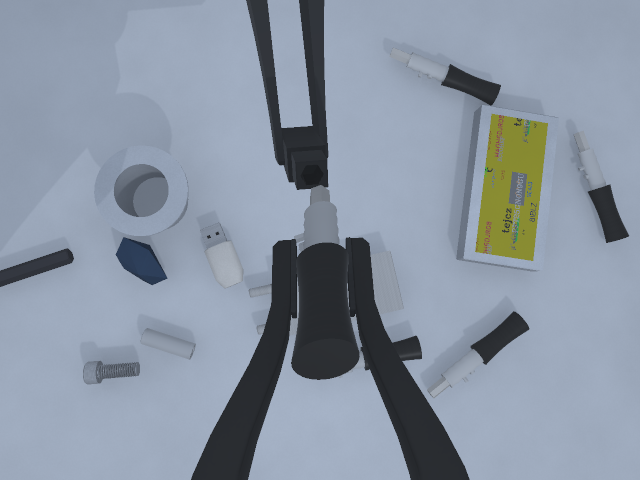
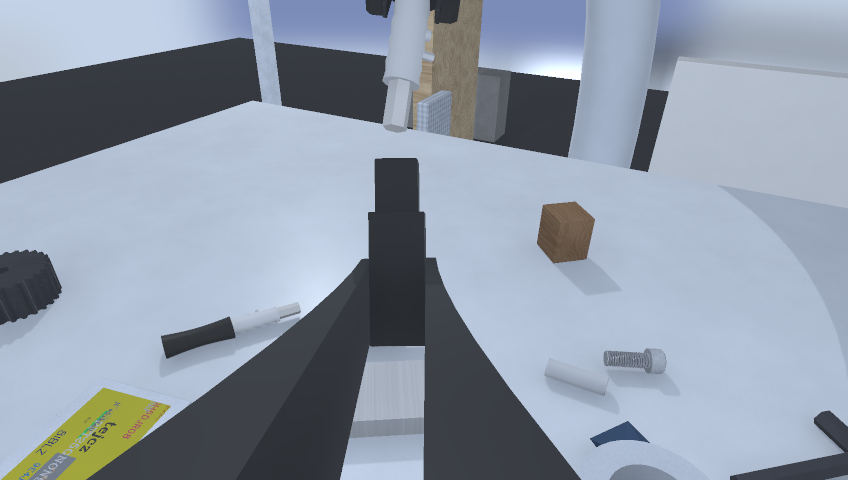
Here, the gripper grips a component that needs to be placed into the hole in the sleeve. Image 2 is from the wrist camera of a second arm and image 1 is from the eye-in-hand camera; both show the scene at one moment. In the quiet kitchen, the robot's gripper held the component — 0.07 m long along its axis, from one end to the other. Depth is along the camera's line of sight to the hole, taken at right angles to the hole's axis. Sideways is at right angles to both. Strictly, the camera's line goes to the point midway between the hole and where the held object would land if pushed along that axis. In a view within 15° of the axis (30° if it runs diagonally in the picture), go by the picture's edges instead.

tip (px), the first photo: (319, 193)
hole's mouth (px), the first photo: (312, 175)
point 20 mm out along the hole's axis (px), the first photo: (321, 195)
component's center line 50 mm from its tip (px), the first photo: (323, 295)
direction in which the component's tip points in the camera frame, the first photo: [-0.02, -0.55, 0.84]
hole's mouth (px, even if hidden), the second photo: (397, 160)
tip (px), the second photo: (394, 128)
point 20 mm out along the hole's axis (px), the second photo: (396, 81)
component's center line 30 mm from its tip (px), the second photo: (410, 21)
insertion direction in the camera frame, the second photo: [0.01, 1.00, 0.02]
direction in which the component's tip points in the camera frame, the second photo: [-0.13, 0.98, -0.12]
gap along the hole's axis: 8.8 mm
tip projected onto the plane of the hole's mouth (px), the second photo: (394, 162)
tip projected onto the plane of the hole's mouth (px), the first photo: (315, 184)
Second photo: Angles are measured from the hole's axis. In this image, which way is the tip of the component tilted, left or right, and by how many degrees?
Left, 9 degrees
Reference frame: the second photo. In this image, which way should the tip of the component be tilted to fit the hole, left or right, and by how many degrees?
Right, 9 degrees
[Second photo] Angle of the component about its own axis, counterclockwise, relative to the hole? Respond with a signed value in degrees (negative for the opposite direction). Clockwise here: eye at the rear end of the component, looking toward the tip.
21
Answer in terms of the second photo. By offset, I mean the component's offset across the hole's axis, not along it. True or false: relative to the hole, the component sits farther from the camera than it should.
True
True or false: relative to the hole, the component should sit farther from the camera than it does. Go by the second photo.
False
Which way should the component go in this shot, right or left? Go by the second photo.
It should go right.
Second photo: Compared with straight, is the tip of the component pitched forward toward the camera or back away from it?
The tip is pitched forward toward the camera.
